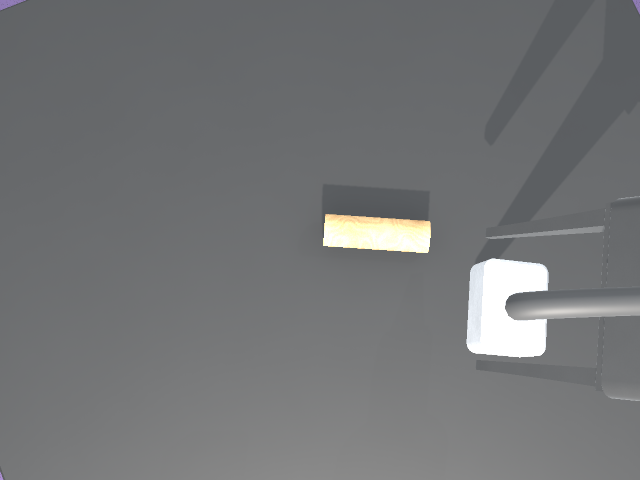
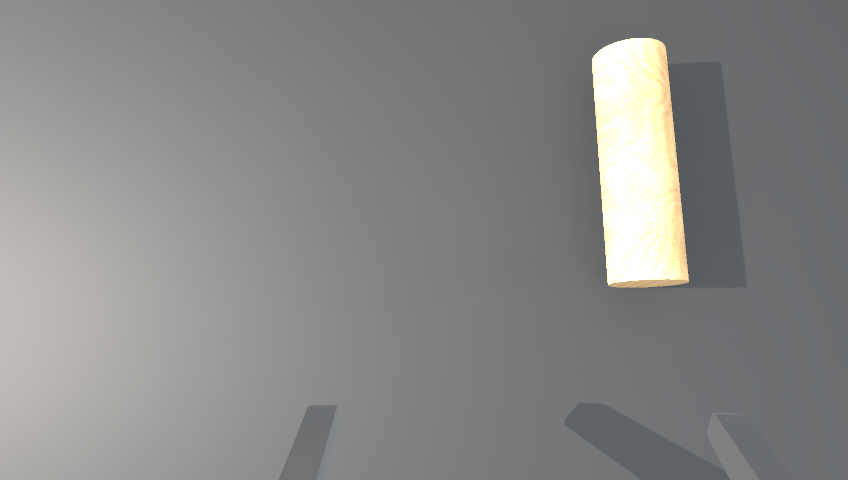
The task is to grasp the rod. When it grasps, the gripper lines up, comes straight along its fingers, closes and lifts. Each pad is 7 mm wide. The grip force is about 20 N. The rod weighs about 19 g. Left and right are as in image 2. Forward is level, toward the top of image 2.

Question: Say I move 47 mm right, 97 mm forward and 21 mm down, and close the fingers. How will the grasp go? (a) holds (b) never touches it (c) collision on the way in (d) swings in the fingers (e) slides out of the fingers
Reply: b

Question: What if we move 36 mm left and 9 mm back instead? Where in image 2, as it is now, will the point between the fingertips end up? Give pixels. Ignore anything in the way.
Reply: (359, 460)

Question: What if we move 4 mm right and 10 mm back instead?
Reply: (543, 466)

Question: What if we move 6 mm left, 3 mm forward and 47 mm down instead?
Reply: (480, 389)

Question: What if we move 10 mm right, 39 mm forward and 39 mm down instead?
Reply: (534, 267)
